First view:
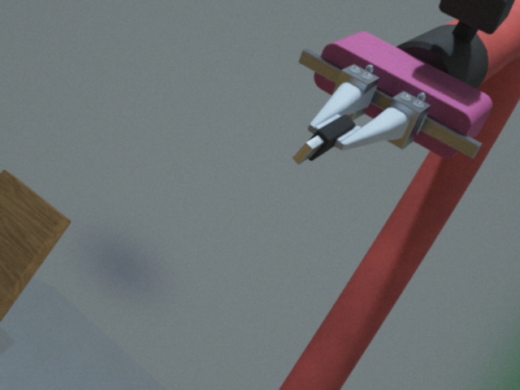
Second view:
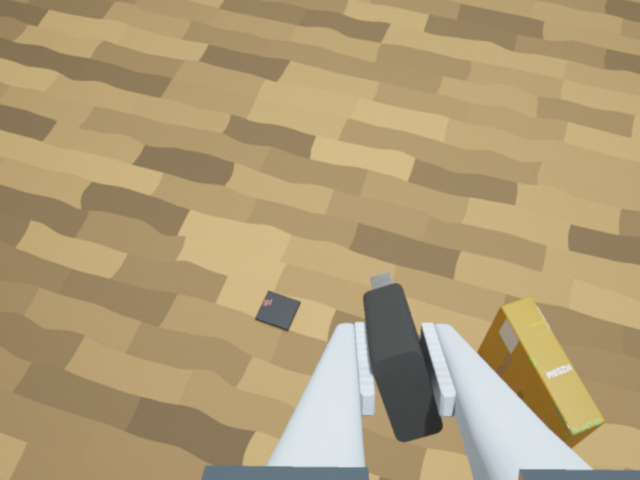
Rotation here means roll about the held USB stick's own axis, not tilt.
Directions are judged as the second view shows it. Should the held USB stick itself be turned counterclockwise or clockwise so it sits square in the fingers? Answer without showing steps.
clockwise

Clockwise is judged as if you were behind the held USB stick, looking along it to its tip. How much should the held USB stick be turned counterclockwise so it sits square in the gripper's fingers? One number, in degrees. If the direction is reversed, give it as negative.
-19
